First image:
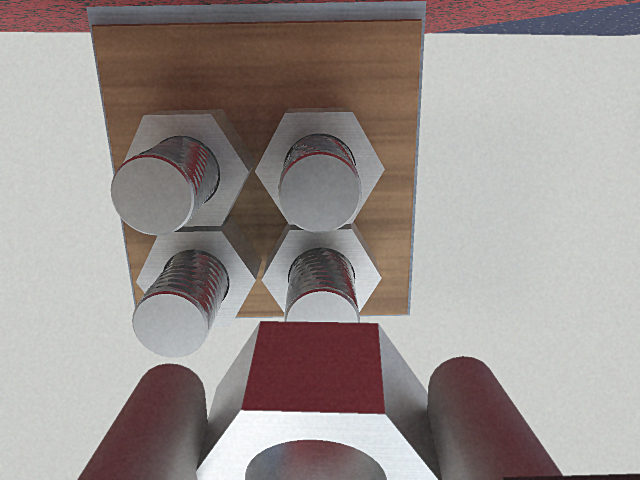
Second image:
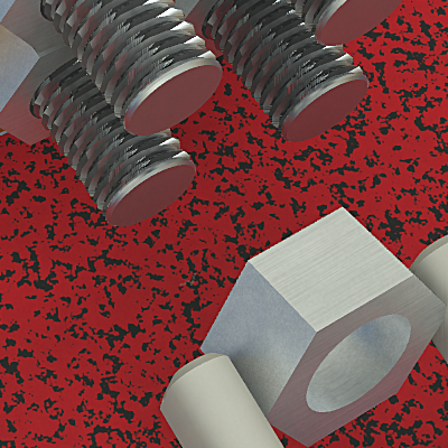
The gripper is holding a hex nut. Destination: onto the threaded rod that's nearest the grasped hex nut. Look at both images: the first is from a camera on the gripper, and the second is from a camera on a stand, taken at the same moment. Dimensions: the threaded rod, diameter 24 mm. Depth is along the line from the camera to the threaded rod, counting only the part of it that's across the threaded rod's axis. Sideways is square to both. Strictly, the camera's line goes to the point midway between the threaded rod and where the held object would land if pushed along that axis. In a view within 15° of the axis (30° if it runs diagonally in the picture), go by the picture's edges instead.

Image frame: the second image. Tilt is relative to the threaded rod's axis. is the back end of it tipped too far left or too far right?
right

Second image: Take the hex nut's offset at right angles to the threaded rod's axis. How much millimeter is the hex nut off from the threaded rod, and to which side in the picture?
3 mm to the left

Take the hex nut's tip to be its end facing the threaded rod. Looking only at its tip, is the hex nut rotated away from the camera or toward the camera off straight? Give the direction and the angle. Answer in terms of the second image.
Away from the camera, 12°

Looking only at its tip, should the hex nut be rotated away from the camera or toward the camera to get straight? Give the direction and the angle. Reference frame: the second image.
Toward the camera, 12°

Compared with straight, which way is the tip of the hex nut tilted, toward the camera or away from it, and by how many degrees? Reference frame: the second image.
Away from the camera, 12°

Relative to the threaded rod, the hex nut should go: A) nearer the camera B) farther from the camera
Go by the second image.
A

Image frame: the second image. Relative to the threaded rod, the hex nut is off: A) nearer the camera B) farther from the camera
B

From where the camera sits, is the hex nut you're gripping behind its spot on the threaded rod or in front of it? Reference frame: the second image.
Behind
